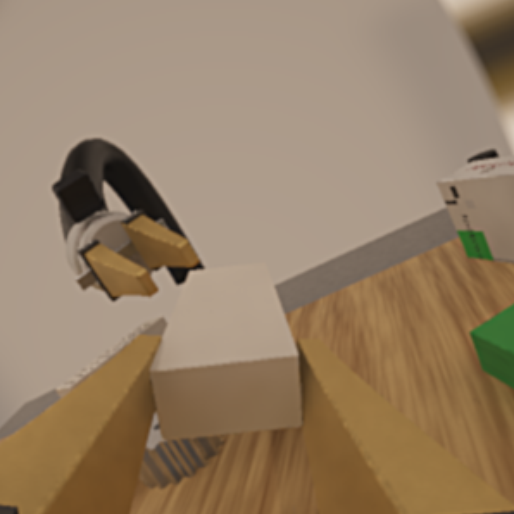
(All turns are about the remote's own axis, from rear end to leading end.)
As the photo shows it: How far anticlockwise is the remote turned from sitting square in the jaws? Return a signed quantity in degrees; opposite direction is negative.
+8

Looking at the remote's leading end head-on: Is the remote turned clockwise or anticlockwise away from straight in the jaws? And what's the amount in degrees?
clockwise, 8 deg

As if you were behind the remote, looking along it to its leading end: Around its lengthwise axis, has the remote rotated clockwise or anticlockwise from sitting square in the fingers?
anticlockwise

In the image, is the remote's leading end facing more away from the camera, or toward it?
away

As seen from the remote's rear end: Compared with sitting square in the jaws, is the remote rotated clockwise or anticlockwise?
anticlockwise
